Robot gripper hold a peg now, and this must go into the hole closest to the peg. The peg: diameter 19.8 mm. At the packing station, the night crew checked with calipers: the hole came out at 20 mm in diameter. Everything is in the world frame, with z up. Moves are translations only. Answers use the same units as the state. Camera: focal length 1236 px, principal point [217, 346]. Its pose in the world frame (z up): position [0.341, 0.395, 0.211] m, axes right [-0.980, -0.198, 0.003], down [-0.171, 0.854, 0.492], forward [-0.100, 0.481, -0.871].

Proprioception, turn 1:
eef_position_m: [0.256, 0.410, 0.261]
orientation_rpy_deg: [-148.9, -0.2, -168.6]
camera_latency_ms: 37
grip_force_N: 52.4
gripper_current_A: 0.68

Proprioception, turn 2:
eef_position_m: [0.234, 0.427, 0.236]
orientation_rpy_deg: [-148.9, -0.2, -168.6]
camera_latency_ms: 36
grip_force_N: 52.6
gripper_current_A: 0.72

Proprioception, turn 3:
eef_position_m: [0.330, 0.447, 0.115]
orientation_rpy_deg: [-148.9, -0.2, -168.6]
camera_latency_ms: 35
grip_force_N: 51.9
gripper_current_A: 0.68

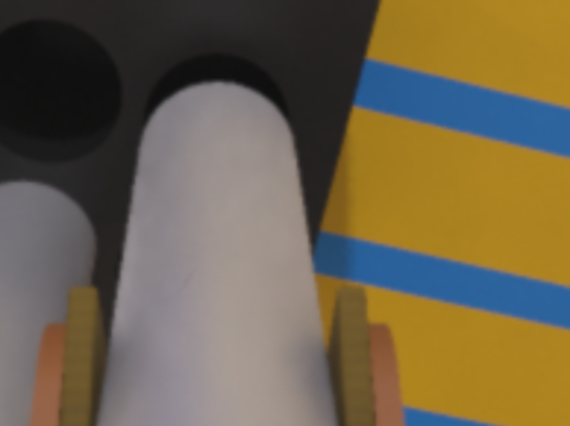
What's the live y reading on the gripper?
0.447 m

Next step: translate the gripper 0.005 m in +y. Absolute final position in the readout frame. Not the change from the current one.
[0.330, 0.452, 0.115]

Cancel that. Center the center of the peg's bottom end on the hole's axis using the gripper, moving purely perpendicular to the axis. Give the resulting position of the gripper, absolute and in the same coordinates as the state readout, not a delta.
[0.330, 0.447, 0.115]

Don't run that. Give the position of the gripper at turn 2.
[0.234, 0.427, 0.236]
